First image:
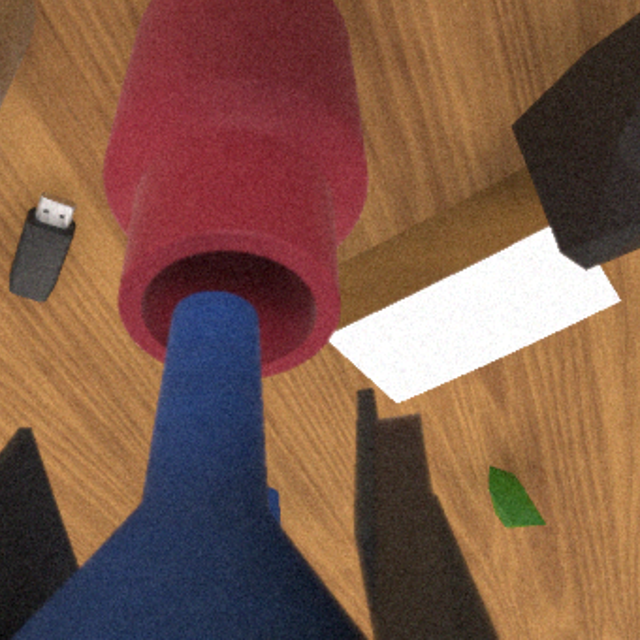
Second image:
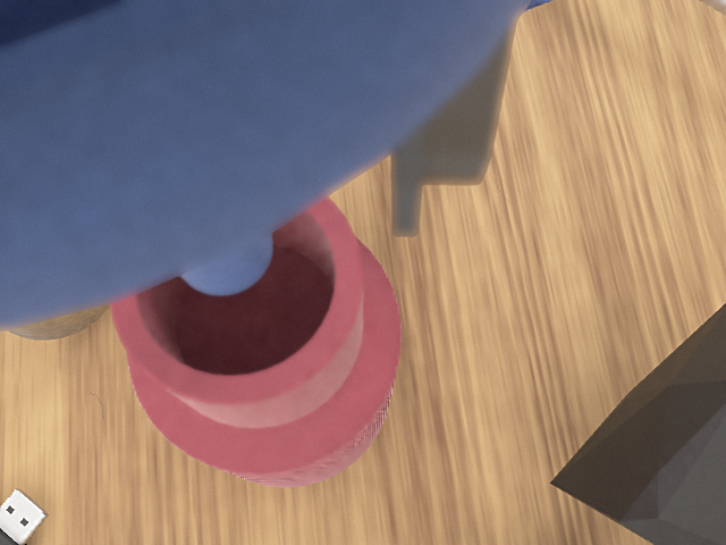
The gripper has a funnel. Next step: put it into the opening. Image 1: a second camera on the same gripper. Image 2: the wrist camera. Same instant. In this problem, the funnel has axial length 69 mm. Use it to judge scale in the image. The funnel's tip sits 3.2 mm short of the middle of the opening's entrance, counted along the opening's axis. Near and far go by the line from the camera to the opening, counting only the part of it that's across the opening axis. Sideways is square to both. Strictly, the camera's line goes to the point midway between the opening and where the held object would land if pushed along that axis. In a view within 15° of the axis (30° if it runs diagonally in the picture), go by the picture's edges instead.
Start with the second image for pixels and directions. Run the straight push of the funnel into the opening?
Yes. It's lined up and straight, so guide it straight in.

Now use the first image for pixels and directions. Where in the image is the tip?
(215,321)

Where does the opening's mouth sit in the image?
(228,313)

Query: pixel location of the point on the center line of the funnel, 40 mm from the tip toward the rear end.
(200,610)

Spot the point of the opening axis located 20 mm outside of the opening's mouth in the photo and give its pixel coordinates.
(223,437)

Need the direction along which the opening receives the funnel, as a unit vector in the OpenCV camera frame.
[-0.01, -0.64, 0.77]

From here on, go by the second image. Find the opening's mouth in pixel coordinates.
(235,276)

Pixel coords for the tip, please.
(223,248)

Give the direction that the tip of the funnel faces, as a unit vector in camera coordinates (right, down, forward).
[0.01, 0.32, 0.95]

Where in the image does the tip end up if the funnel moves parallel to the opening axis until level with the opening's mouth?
(228,257)

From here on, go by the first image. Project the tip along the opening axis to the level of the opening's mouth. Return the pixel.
(216,303)

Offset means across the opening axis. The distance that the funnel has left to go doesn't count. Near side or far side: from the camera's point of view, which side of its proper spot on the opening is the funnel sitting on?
Near side
